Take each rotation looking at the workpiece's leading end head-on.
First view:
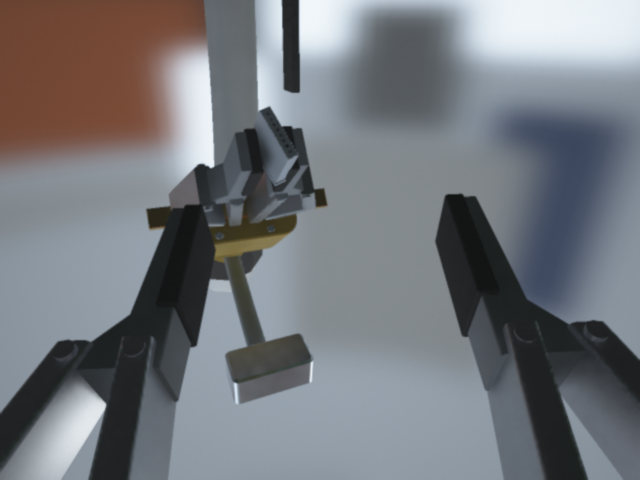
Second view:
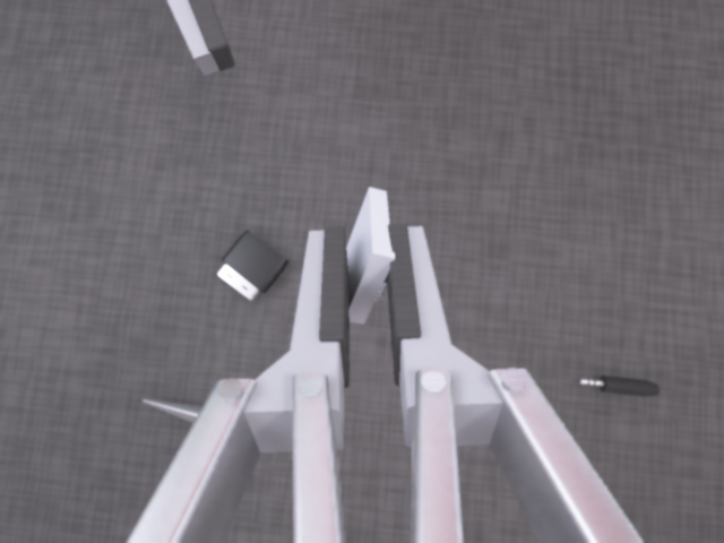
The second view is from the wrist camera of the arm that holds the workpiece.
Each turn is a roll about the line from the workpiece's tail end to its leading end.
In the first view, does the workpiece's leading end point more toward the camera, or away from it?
toward
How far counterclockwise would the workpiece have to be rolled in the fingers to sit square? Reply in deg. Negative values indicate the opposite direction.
-19
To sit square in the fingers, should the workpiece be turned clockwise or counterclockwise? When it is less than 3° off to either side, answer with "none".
clockwise
